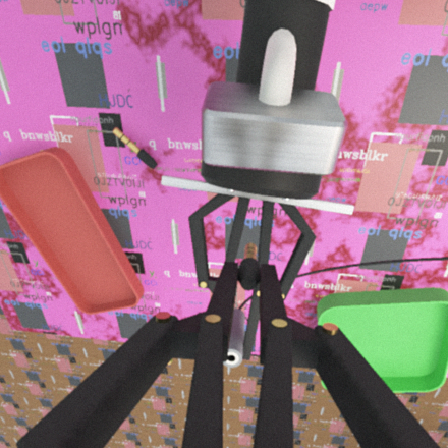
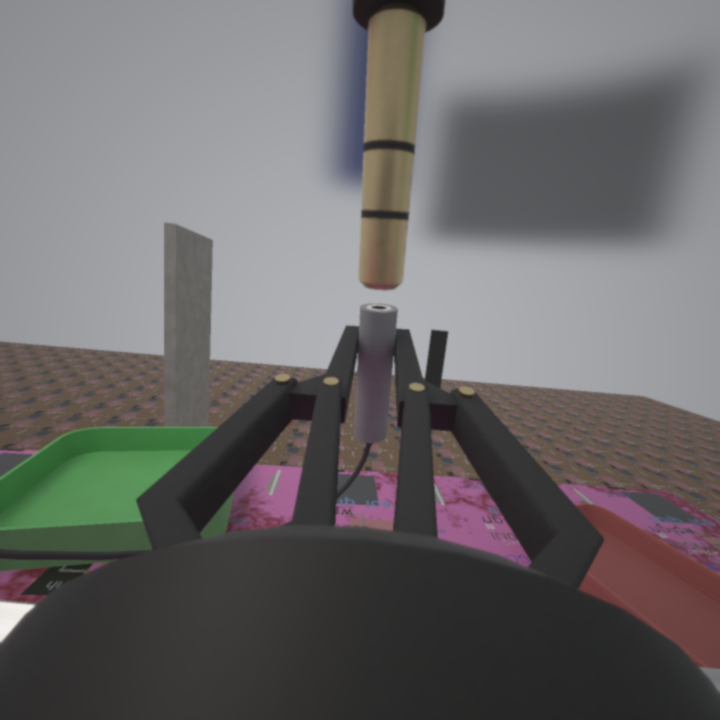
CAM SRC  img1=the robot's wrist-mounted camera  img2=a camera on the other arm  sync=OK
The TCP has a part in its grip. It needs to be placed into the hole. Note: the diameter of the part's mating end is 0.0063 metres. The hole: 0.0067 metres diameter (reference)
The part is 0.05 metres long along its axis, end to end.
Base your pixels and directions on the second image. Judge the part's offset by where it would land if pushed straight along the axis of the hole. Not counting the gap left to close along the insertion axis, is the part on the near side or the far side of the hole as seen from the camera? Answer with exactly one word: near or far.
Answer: near

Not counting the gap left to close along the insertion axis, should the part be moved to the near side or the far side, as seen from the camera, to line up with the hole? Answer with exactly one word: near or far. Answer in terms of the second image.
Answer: far
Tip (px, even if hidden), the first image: (250, 247)
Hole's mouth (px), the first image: (231, 358)
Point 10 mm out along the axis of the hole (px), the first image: (230, 366)
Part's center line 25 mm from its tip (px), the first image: (249, 263)
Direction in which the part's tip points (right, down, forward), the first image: [0.05, -0.41, 0.91]
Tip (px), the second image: (380, 287)
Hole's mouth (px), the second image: (379, 307)
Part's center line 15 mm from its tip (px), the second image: (387, 168)
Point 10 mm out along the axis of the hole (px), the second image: (380, 284)
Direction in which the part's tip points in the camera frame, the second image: [-0.05, 0.93, 0.37]
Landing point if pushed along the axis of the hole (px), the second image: (369, 436)
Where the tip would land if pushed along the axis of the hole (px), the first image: (251, 235)
